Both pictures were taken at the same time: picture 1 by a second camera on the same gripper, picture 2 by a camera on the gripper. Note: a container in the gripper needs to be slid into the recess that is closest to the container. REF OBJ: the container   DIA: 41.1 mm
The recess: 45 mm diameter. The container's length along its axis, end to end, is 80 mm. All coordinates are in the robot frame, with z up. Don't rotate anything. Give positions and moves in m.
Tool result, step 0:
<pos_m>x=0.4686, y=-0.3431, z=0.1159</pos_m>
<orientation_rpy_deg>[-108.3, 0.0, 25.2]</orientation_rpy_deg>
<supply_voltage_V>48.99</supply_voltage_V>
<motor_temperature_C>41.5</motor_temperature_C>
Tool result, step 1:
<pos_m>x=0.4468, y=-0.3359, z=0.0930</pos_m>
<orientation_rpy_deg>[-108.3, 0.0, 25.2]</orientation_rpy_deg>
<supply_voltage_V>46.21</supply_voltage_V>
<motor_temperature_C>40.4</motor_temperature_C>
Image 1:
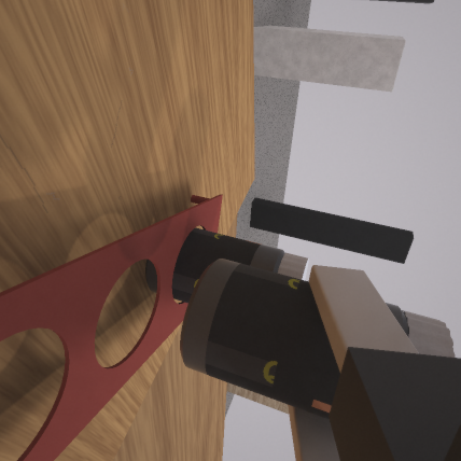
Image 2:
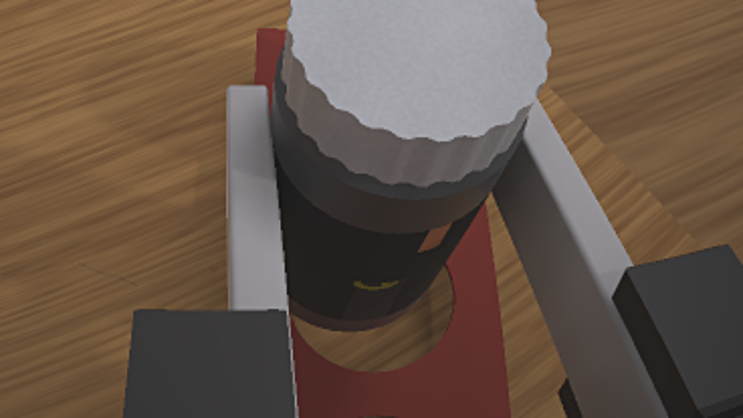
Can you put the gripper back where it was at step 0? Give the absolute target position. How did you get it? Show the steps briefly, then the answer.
Now at x=0.4468, y=-0.3359, z=0.0930
Move by x=0.0218, y=-0.0072, z=0.0229
x: 0.4468 + 0.0218 = 0.4686
y: -0.3359 - 0.0072 = -0.3431
z: 0.0930 + 0.0229 = 0.1159
So: x=0.4686, y=-0.3431, z=0.1159
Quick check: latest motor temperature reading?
40.4 C
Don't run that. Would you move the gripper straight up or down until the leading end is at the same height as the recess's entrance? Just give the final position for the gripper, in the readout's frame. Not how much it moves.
x=0.4468, y=-0.3359, z=0.0621
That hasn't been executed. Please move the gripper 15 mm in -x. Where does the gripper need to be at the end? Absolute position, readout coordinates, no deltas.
x=0.4318, y=-0.3359, z=0.0930
